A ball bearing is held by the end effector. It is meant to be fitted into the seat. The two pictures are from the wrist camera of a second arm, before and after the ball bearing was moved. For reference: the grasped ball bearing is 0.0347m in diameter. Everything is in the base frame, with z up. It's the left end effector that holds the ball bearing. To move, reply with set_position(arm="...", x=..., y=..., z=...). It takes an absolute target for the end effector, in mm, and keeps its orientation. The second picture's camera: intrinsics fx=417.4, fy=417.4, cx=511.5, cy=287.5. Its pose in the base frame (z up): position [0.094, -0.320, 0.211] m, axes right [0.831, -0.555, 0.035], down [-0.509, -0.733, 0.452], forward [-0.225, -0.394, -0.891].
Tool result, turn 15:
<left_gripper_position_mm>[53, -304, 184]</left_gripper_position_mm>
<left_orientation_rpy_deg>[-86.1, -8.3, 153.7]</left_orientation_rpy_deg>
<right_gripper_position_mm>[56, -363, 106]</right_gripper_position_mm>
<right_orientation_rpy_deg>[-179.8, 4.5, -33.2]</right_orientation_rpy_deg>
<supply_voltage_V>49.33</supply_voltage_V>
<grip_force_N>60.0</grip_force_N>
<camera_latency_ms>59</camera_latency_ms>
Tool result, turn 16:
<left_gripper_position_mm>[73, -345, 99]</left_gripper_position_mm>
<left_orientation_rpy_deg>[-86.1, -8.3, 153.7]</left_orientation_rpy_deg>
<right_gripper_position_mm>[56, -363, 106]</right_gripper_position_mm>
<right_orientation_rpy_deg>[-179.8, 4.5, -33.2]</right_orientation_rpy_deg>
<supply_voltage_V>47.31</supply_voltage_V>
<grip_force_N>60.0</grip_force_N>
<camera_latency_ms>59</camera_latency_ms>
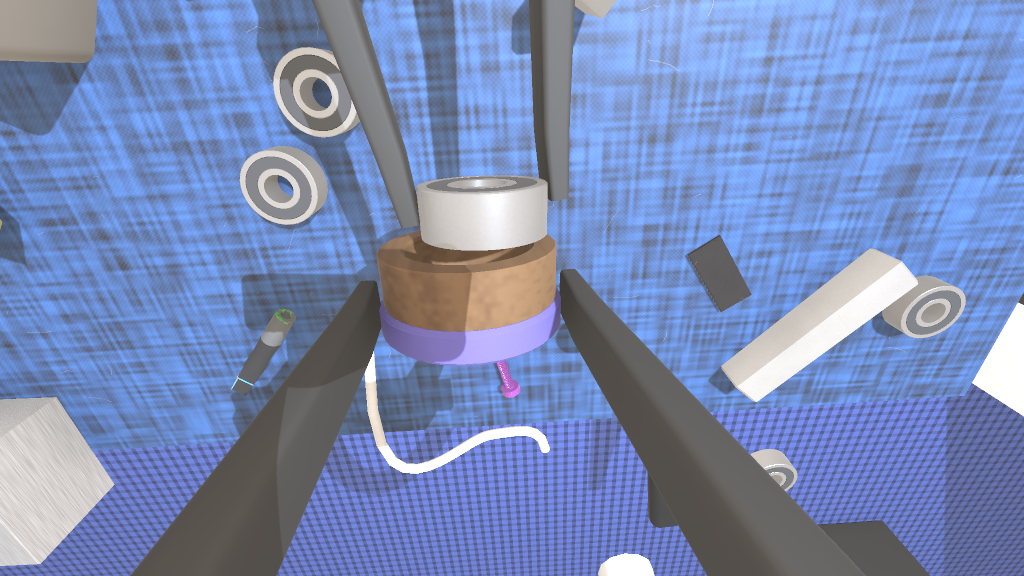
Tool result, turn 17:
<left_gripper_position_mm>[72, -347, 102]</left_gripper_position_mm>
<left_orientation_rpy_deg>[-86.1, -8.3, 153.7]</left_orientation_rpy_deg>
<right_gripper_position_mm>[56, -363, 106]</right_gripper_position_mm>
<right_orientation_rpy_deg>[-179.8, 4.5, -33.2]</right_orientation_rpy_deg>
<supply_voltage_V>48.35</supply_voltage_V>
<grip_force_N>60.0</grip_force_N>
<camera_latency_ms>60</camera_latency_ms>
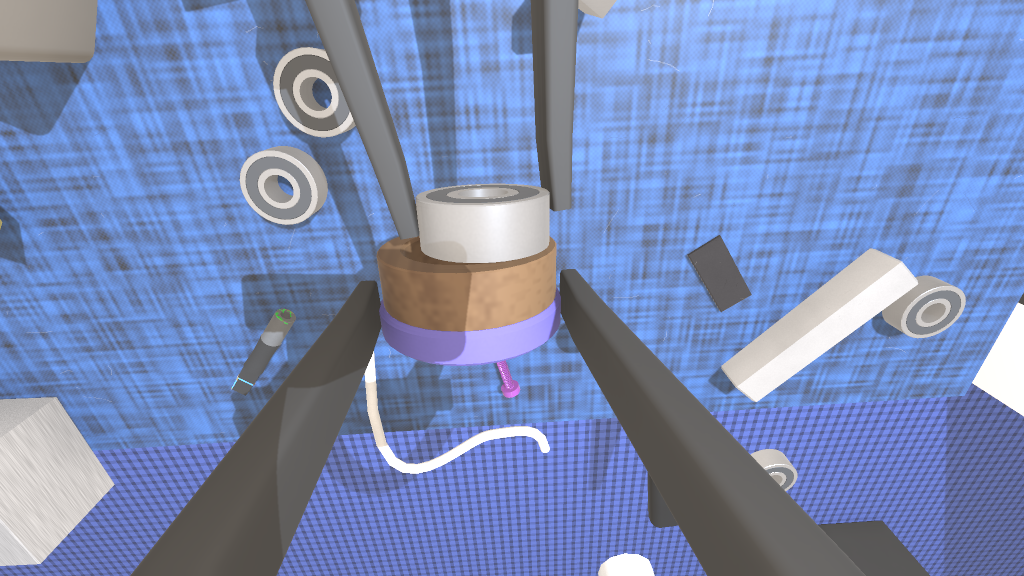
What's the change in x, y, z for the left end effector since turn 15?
[19, -43, -82]
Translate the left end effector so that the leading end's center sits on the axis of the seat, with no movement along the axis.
set_position(arm="left", x=68, y=-345, z=99)
